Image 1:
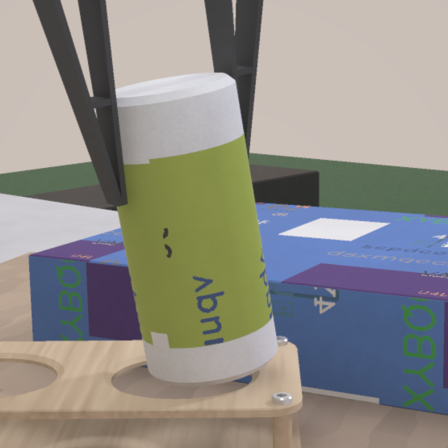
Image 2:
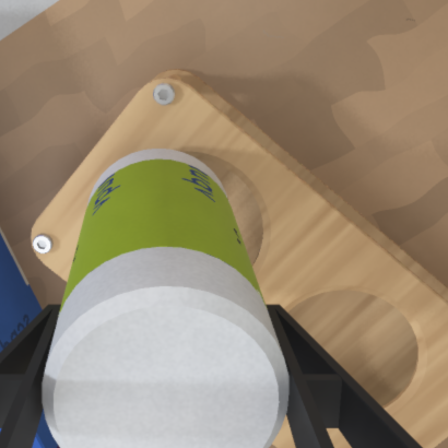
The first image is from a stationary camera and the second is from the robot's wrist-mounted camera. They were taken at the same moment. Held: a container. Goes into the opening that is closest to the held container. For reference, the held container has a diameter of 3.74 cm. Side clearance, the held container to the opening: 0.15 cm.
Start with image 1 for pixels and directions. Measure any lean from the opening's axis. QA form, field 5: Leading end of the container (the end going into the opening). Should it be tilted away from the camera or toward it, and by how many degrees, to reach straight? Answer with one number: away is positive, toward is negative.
-3°
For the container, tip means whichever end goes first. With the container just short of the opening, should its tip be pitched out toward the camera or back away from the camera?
Out toward the camera
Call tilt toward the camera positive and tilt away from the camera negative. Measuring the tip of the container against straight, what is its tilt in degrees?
-3°
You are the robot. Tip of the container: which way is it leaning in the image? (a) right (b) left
a
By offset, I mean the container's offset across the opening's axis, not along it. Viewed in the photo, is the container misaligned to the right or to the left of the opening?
Right
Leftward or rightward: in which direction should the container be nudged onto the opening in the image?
Leftward
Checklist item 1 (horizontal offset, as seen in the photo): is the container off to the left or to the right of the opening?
Right
